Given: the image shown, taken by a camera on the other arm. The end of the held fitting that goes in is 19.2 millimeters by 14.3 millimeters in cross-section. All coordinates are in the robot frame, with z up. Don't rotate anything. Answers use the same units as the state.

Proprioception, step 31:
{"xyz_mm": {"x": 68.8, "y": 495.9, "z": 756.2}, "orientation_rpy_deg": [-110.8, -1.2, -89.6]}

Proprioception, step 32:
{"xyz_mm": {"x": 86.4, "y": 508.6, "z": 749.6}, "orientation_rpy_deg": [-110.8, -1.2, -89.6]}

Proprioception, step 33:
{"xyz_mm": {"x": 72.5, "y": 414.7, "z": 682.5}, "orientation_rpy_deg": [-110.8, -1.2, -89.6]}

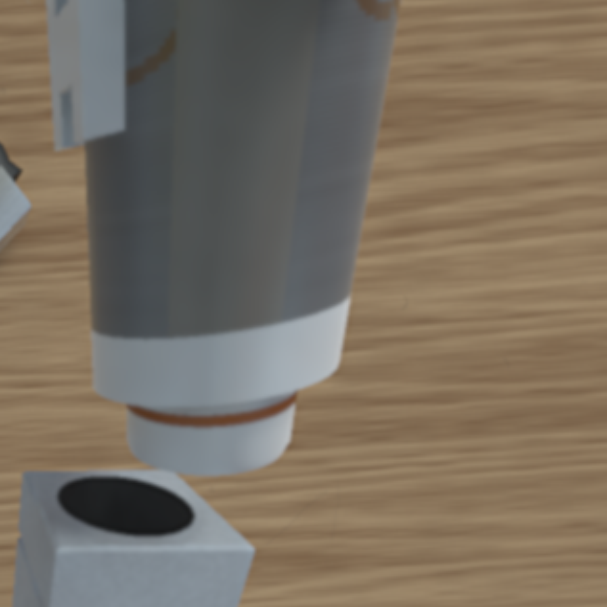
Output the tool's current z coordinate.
682.5
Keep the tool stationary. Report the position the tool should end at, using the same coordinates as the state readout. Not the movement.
{"x": 72.5, "y": 414.7, "z": 682.5}
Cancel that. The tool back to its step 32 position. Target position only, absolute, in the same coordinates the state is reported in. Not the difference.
{"x": 86.4, "y": 508.6, "z": 749.6}
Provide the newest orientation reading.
[-110.8, -1.2, -89.6]
